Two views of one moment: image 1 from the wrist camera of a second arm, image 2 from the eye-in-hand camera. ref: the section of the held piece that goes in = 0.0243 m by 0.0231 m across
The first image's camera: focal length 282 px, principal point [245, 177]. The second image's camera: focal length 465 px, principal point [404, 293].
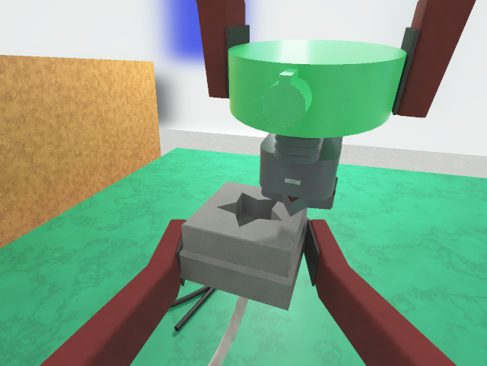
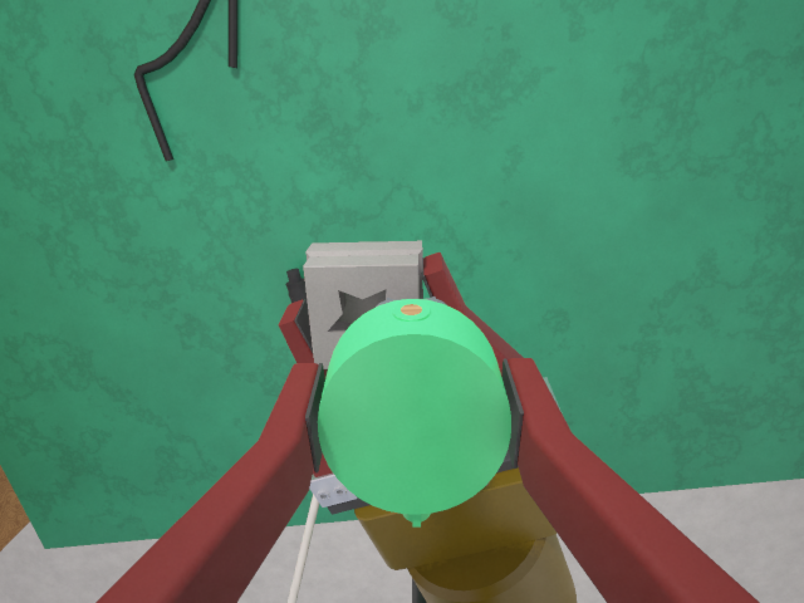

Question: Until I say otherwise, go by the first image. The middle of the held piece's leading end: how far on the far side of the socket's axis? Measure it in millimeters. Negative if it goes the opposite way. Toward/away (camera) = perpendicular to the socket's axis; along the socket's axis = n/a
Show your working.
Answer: The first image: tip at [297, 196], socket at [251, 208]
The second image: tip at [411, 323], socket at [364, 319]
Let g be the gap along the axis, d the offset away from the first image's camera, and s the offset to the right in the first image
s ≈ 16.2 mm
In the first image it looks 4.7 mm out along the axis: 0.87 g + 0.5 d - 0.04 s = 4.7
In the second image it looks -2.2 mm out along the axis: 0.44 g - 0.79 d - 0.42 s = -2.2
Solving: g = 7.2 mm, d = -1.8 mm
So: -1.8
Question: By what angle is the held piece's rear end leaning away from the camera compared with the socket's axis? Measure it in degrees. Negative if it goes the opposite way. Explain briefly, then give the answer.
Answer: If it were straight, the held piece would be seen about 63° from end-on
It's seen about 56° from end-on
Its rear end leans 63 - 56 = 7° closer to the camera, so its tip points farther from the camera
So: -7
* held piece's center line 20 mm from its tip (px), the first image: [303, 144]
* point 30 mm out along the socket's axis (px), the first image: [254, 130]
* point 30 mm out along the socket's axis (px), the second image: [353, 365]
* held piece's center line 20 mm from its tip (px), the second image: [412, 361]
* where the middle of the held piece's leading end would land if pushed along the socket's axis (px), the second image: [411, 314]
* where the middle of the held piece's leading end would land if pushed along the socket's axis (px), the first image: [295, 214]
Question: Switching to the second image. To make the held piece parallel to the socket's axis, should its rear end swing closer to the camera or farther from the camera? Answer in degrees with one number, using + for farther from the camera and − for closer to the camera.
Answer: -6
